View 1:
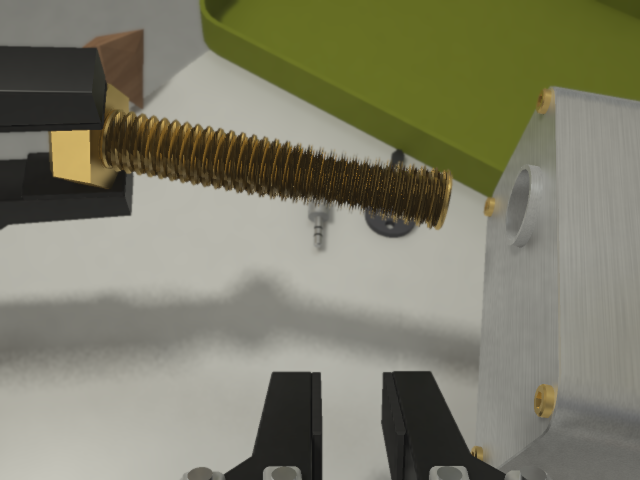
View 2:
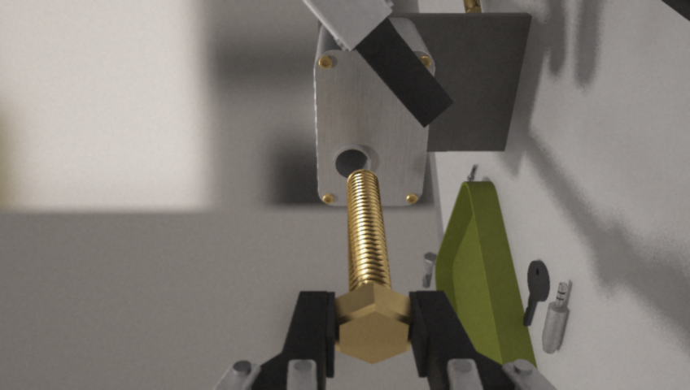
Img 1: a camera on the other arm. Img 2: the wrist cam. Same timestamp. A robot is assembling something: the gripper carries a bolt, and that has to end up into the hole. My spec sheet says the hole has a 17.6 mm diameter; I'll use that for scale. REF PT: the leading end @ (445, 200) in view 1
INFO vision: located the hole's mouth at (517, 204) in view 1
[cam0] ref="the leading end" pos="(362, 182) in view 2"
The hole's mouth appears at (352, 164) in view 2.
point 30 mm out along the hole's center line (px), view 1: (395, 182)
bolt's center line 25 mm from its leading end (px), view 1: (347, 182)
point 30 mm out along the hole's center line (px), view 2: (353, 195)
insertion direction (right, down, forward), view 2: [0.00, -0.54, 0.84]
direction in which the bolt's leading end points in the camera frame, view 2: [0.00, -0.54, 0.84]
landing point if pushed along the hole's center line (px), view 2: (361, 165)
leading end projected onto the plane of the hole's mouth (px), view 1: (510, 212)

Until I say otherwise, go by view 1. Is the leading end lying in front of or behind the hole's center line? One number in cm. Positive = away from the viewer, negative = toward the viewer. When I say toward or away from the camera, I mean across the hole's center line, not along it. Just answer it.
0.46

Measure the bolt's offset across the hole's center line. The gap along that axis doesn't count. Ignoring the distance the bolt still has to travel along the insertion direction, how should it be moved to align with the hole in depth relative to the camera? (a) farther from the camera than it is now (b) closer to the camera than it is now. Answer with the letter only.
b

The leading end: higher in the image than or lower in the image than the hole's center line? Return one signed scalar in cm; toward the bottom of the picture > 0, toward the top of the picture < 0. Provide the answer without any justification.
0.22

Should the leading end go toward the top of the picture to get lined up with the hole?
yes

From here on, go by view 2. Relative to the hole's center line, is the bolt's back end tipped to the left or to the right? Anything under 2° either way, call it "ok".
ok
